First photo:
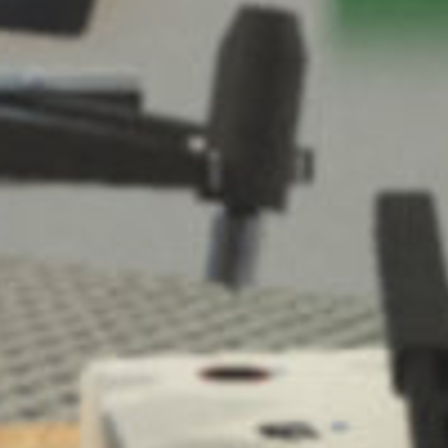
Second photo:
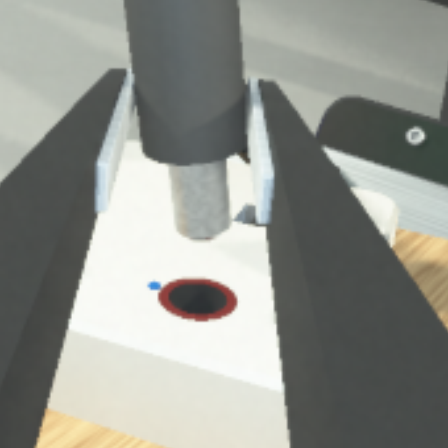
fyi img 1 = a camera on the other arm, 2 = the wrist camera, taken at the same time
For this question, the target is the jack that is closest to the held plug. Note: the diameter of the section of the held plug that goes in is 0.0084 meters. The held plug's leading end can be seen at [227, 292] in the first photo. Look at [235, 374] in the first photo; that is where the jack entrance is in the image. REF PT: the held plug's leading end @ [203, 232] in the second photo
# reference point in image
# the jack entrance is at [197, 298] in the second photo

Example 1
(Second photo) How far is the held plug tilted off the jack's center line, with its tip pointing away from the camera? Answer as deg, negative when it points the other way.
1
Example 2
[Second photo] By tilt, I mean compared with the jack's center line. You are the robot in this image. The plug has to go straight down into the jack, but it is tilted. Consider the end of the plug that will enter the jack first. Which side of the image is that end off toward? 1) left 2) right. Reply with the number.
2
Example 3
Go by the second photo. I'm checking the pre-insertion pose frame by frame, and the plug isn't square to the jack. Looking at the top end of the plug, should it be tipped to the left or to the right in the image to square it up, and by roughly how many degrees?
To the right, about 9°
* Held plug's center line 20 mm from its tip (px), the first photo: [245, 171]
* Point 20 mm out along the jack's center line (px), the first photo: [237, 251]
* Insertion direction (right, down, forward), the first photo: [-0.01, 1.00, 0.05]
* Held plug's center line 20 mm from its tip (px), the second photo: [191, 103]
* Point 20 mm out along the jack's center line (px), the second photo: [207, 181]
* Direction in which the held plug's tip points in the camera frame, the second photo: [0.08, 0.93, 0.36]
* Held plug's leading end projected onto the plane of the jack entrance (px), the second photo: [197, 307]
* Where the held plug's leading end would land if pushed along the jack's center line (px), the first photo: [226, 370]
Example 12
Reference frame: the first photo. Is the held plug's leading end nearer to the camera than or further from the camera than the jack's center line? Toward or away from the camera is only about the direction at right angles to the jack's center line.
Further
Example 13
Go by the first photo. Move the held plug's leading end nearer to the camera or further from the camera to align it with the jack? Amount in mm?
2.2 mm nearer
